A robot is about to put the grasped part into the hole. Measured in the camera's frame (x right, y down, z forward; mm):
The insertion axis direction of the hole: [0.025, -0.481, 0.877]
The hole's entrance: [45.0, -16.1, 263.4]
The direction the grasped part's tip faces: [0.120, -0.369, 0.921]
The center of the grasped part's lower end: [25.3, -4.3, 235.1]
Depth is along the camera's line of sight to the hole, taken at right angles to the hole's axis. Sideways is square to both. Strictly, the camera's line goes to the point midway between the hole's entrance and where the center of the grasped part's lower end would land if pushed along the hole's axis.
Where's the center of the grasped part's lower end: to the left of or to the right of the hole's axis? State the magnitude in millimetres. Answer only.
left, 17 mm
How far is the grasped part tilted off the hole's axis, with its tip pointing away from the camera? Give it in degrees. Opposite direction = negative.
8
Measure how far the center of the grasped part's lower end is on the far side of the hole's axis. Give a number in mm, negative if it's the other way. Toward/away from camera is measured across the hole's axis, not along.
-8
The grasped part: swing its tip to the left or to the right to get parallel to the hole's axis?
left
